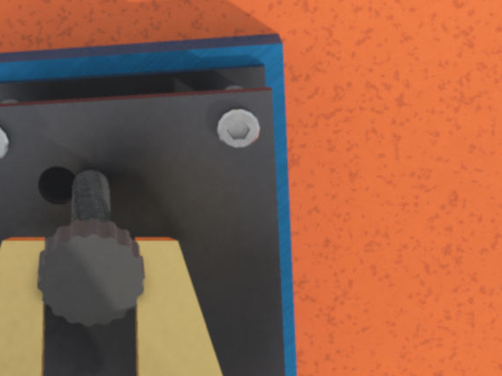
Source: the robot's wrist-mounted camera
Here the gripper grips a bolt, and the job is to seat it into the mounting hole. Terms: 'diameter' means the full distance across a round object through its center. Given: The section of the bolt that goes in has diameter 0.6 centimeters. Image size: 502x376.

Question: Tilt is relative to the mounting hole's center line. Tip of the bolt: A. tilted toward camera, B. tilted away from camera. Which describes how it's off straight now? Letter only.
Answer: A

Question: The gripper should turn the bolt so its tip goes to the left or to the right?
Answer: So the tip goes to the right.

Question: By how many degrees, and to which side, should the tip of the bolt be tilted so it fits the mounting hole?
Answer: 9° to the right

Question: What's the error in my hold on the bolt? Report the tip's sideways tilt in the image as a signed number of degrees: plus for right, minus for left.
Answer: -9°

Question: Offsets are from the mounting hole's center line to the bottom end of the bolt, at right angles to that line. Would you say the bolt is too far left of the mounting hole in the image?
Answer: No

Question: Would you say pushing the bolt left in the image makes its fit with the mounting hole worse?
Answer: No

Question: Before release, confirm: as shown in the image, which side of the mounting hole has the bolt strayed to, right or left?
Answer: Right

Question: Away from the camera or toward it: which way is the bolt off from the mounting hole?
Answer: toward

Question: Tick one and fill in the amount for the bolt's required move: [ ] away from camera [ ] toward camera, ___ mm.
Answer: Away from camera, 2.6 mm
